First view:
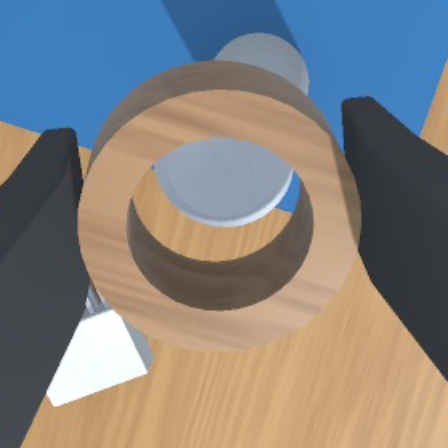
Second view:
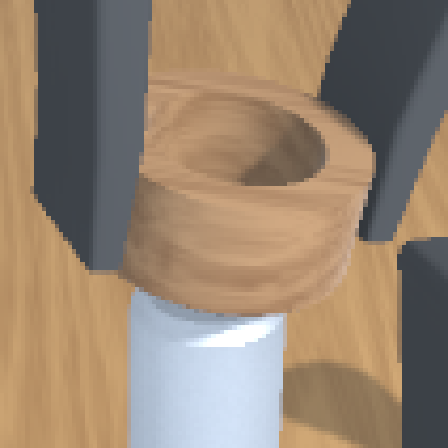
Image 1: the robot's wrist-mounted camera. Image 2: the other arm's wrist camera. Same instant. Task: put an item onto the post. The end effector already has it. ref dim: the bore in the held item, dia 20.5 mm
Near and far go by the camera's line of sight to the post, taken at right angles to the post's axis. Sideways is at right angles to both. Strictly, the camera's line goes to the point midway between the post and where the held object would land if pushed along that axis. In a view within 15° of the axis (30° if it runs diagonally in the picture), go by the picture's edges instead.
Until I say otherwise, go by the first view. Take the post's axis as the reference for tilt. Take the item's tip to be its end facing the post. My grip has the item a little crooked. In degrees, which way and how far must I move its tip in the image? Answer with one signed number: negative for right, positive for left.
-10°
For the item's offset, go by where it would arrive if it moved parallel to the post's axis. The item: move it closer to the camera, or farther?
Closer
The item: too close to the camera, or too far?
Too far
